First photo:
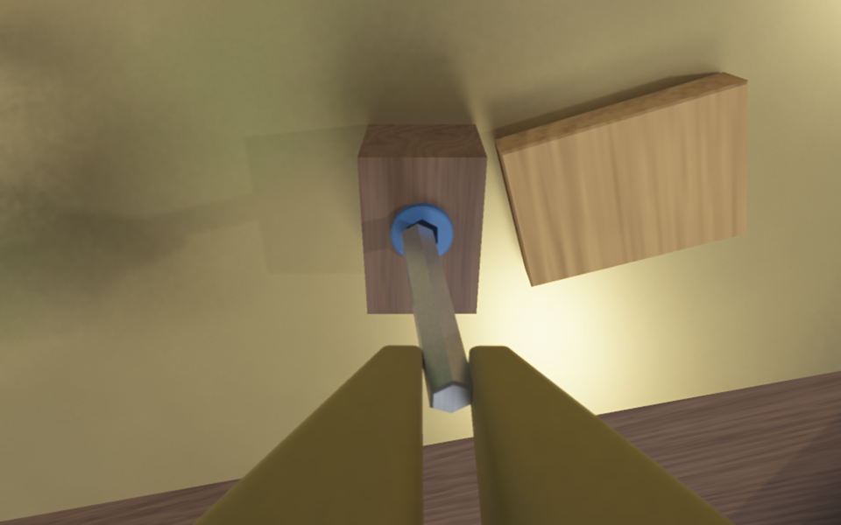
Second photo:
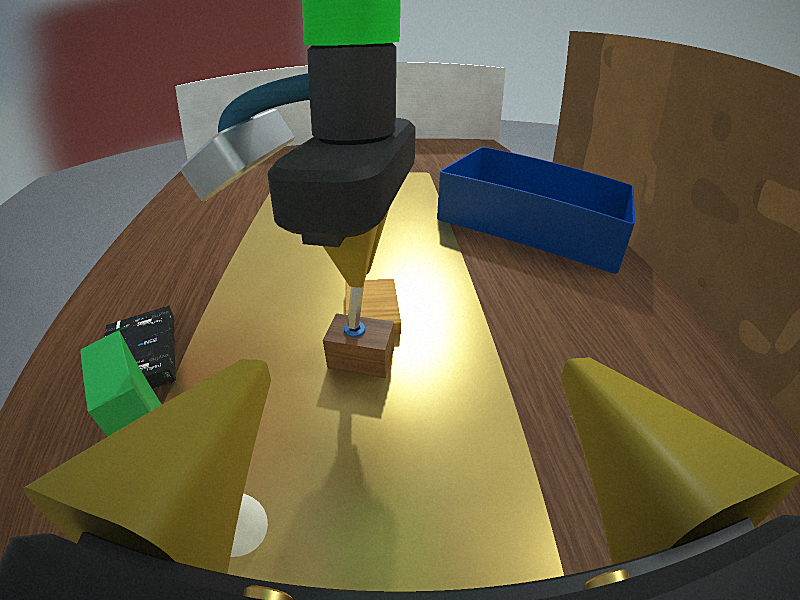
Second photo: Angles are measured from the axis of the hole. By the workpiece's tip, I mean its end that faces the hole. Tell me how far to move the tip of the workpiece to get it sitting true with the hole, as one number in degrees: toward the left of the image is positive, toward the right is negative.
-9°
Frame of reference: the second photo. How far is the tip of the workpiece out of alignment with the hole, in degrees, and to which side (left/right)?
9 degrees, left
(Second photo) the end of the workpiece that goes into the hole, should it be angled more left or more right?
right
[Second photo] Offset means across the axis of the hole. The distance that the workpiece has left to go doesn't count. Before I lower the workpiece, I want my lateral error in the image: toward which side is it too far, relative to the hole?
The left.
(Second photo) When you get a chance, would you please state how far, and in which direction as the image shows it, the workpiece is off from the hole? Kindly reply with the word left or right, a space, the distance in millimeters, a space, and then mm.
left 1.0 mm
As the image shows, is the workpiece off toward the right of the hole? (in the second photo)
No
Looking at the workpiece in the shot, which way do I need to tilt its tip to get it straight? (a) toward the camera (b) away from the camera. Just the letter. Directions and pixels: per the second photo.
b
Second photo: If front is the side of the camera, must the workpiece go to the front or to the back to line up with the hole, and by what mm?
To the back, 0.9 mm.
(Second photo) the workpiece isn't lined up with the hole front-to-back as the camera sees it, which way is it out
forward, toward the camera
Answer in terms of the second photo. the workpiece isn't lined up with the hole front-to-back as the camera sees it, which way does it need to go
back, away from the camera
